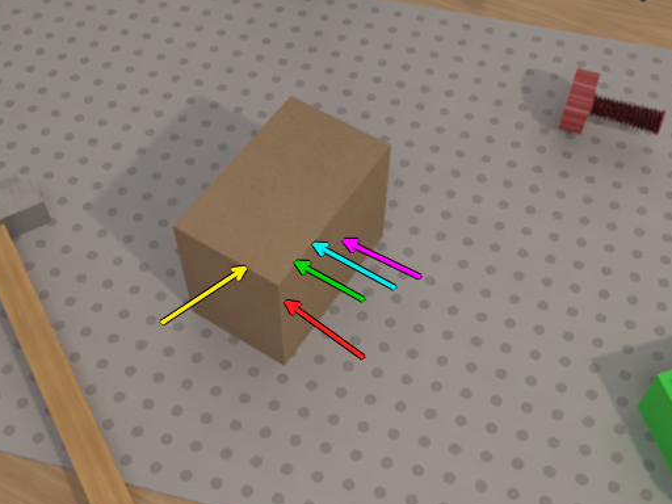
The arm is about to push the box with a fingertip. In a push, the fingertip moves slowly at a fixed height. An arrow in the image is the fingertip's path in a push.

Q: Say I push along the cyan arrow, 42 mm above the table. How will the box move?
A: It slides along with almost no turn.
